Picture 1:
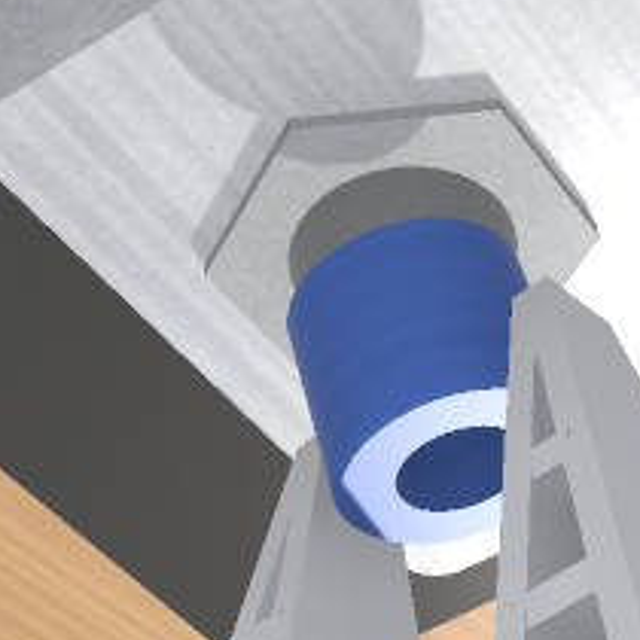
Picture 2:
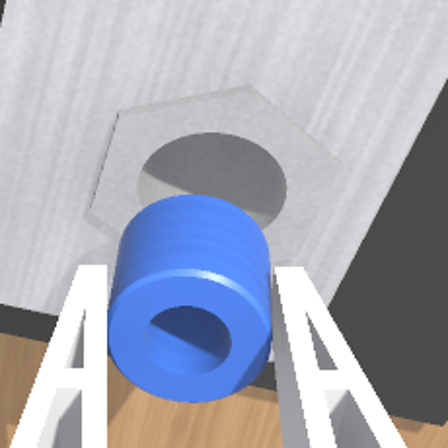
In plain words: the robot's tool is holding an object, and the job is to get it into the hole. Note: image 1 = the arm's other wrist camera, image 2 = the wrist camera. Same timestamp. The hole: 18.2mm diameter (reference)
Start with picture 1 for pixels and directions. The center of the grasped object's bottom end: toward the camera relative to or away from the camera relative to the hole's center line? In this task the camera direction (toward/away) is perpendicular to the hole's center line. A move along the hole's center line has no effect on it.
toward
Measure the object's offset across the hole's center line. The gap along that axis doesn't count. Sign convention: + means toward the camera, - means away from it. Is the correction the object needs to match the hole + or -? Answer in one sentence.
The correction is -.
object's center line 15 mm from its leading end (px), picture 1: (461, 468)
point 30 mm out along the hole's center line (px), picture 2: (208, 388)
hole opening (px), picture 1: (403, 256)
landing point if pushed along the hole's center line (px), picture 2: (195, 207)
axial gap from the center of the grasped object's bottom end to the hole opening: 9.0 mm
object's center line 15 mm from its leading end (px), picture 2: (187, 340)
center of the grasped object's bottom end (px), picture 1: (405, 303)
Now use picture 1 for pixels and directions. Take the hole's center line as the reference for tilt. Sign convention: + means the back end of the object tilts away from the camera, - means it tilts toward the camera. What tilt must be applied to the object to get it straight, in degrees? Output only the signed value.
-7
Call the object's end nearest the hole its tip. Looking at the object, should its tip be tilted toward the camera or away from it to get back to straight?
away
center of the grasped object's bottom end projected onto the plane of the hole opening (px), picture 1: (393, 224)
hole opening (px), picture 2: (211, 190)
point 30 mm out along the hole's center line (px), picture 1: (449, 561)
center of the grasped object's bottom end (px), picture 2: (193, 259)
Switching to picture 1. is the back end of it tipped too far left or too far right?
right
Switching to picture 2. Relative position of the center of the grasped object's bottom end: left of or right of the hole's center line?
left
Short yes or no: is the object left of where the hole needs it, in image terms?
Yes
